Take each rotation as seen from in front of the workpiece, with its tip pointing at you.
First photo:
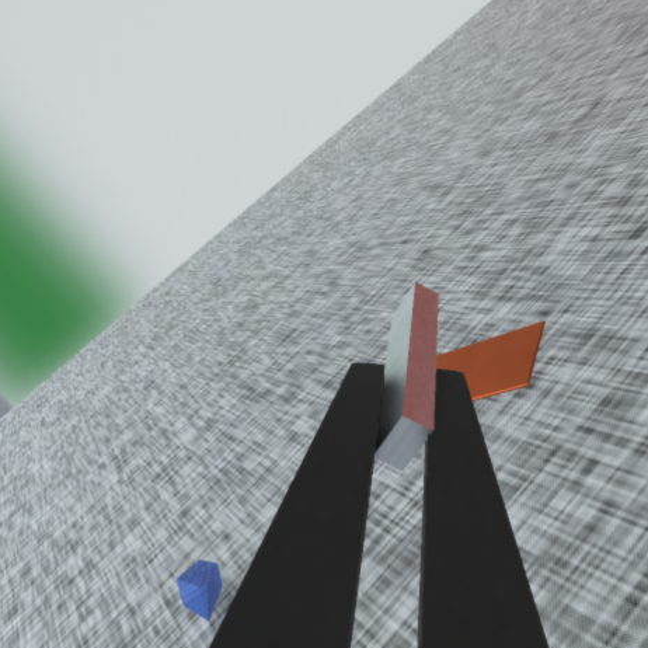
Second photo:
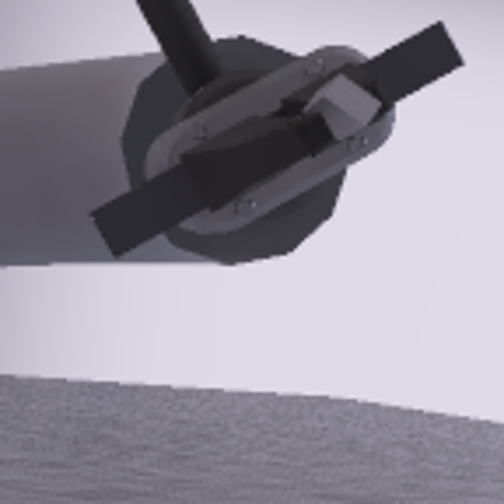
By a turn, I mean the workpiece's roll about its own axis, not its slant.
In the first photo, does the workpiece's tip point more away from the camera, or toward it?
Away
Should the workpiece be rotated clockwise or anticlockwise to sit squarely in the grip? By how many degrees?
25.2° clockwise
